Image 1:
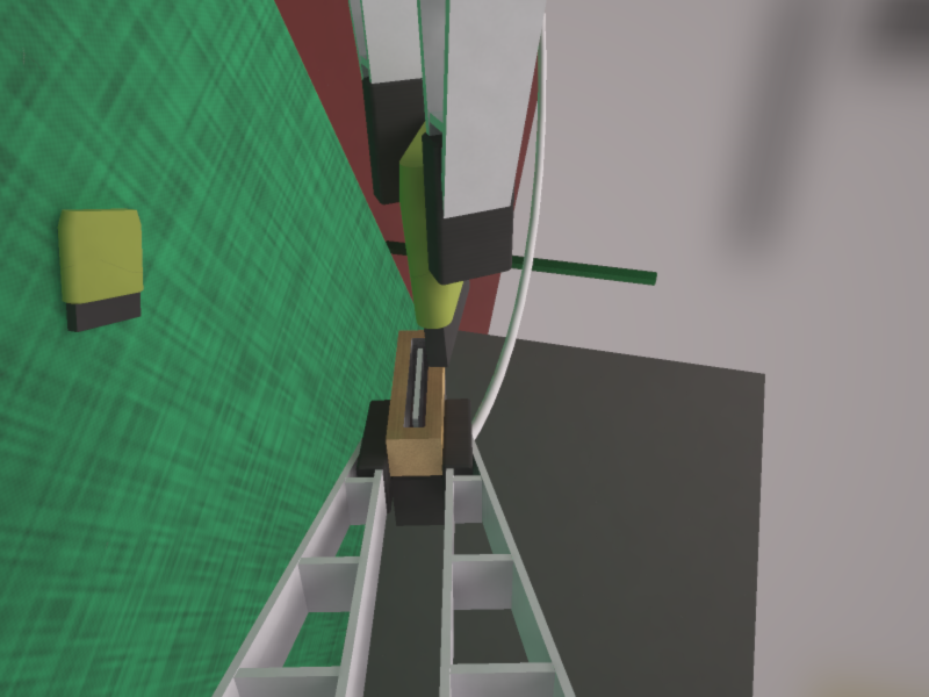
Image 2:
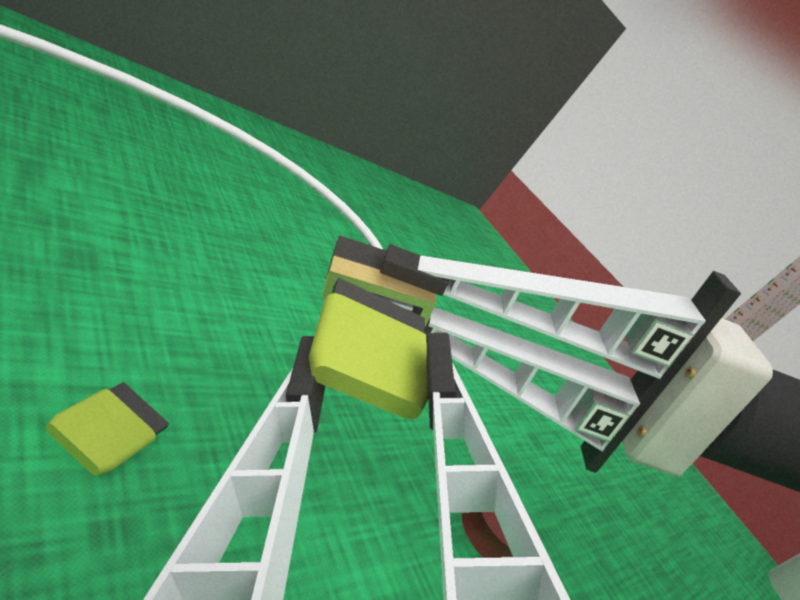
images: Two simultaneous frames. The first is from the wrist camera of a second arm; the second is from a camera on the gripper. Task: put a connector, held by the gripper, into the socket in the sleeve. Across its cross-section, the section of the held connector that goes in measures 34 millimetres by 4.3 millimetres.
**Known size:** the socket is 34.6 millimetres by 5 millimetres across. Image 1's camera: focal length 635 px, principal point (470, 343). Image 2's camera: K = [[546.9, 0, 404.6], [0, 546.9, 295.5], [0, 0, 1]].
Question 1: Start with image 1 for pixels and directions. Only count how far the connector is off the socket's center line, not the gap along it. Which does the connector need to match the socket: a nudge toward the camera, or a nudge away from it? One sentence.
It needs a nudge toward the camera.
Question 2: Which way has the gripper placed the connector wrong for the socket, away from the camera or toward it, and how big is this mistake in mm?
Away from the camera, 1 mm.
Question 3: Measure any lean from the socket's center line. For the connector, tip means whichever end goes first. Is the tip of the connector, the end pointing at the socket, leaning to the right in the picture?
Yes
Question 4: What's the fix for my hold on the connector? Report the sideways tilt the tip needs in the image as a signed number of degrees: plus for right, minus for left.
-3.3°
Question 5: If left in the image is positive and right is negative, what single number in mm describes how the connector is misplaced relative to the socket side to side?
-9 mm
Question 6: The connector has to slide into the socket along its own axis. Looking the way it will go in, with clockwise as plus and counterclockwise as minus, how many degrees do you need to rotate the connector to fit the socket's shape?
-9.2°
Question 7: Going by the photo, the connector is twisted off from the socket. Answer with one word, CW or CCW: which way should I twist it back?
CCW
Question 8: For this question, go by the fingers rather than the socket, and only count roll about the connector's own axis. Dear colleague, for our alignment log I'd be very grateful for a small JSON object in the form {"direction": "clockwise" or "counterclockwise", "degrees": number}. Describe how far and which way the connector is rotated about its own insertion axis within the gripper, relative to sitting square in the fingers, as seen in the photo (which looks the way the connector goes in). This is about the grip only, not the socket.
{"direction": "clockwise", "degrees": 30.7}
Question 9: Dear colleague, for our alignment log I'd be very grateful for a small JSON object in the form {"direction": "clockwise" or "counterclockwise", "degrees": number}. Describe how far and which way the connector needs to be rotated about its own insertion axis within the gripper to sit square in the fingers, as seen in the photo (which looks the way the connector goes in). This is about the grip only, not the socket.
{"direction": "counterclockwise", "degrees": 30.7}
